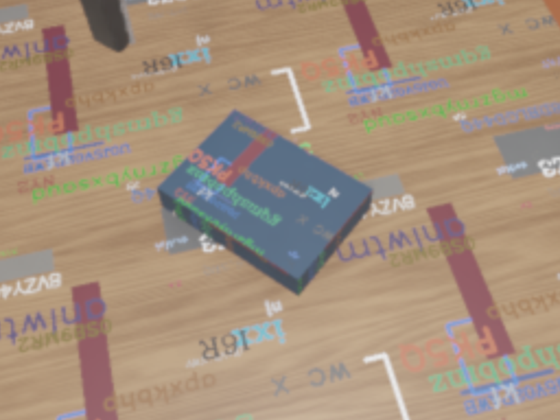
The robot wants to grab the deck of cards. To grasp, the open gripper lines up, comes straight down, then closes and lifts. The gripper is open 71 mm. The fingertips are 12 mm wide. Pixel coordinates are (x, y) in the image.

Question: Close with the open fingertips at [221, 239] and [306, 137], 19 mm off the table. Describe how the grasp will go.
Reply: The fingers miss it, and close on air.
